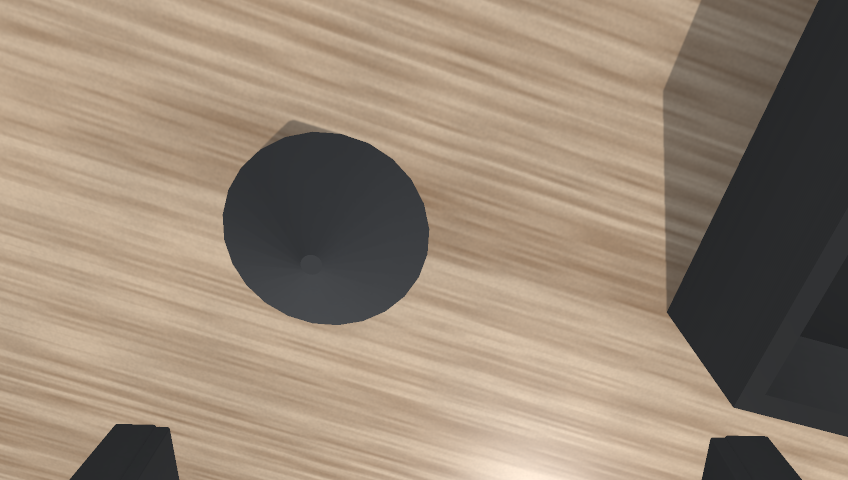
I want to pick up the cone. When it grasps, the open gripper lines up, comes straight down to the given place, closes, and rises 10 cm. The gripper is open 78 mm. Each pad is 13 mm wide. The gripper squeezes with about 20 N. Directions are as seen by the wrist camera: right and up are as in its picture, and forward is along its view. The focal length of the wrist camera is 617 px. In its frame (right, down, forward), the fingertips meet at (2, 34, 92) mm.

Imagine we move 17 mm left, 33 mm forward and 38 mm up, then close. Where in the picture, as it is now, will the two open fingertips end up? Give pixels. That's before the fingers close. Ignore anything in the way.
(159, 217) and (542, 221)

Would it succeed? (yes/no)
no
